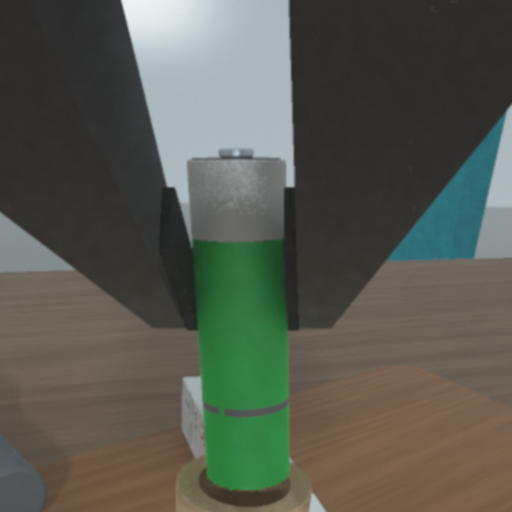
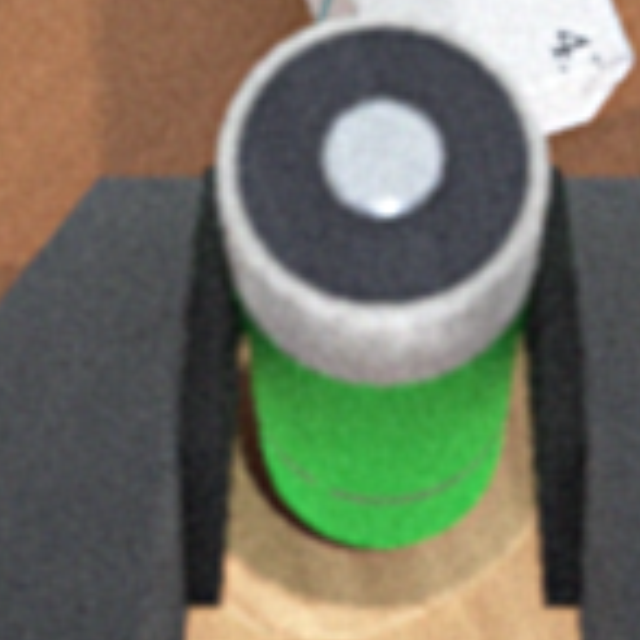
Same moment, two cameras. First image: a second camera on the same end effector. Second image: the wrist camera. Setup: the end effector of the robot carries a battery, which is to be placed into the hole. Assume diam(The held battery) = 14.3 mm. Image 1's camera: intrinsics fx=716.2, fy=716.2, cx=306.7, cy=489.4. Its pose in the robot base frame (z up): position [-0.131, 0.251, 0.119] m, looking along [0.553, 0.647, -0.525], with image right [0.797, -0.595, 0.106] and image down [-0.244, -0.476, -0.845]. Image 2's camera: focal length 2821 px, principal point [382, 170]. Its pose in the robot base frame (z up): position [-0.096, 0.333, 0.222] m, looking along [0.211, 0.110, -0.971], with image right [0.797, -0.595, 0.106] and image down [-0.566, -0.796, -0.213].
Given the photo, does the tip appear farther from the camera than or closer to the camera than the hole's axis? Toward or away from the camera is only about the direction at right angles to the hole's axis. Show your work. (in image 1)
Tip at [248, 473], hole at [244, 481]
Gap along the axis ≈ 2.4 mm
Pushed straight in, it lands at [247, 485]
Its miss has a component of 3.7 px closer to the camera
Scale that way ≈ 2.97 px/mm
Offset = 3.7 / 2.97 = 1.2 mm
=> Closer
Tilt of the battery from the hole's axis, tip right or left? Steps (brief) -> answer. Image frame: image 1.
Tip at [248, 473]
50 mm back along its center line: [236, 157]
If it were straight, that would be at [271, 162]
The difference has a component of 36.1 px left
At about 7.14 px/mm, that's 36.1 / 7.14 = 5.1 mm
Its rear end leans asin(5.1 / 50) = 6° that way, so its tip points right
=> Right
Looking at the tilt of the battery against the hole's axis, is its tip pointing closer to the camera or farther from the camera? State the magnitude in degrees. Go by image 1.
Closer, 6 degrees
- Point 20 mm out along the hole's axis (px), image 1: [252, 377]
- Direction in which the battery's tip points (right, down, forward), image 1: [0.00, 0.90, 0.43]
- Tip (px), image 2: [382, 431]
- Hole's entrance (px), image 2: [368, 416]
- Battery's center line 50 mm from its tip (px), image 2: [382, 162]
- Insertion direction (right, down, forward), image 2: [-0.11, 0.21, 0.97]
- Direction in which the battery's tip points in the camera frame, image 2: [0.00, 0.32, 0.95]
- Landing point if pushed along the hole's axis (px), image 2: [378, 436]
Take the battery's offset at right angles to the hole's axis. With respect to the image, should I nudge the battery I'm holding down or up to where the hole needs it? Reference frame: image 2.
up
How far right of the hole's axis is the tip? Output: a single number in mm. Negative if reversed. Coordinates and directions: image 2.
+0.6
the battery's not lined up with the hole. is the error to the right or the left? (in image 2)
to the right
